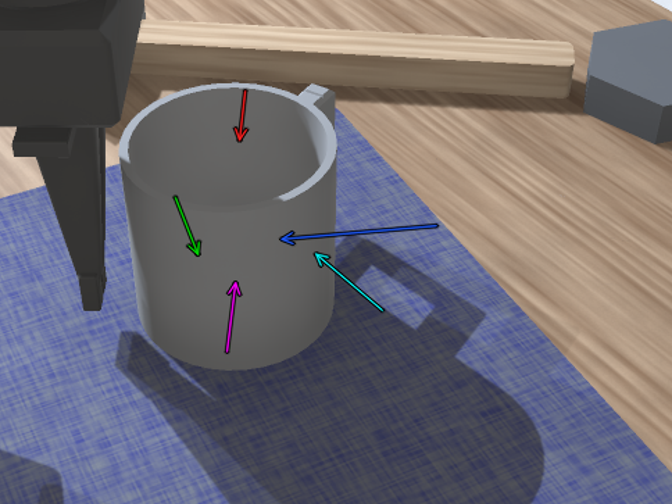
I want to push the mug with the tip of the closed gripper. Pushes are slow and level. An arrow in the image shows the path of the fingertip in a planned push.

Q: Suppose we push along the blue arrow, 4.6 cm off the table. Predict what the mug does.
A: It slides, and turns clockwise by about 15° (seen from above).
